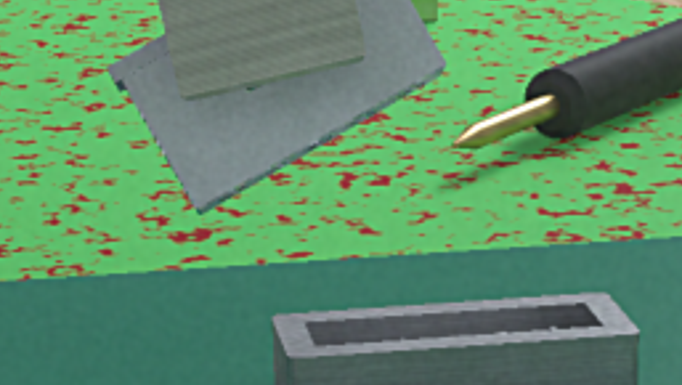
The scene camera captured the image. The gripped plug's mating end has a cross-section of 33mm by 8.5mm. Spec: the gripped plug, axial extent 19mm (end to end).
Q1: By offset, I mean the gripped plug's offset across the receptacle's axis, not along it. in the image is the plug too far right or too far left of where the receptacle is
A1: too far left

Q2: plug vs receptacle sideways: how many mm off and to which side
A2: 15 mm, left

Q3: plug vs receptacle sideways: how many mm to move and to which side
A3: 15 mm, right

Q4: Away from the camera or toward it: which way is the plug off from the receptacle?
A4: away

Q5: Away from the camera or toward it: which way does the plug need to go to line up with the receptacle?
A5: toward

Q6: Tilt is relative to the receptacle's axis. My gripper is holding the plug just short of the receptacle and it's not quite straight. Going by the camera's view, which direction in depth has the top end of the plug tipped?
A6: Away from the camera

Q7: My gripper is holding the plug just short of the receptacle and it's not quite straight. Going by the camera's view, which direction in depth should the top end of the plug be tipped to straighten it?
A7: Toward the camera

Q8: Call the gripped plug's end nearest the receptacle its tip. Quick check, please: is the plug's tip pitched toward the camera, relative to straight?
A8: Yes

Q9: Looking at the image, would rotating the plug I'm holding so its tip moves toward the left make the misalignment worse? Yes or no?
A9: No
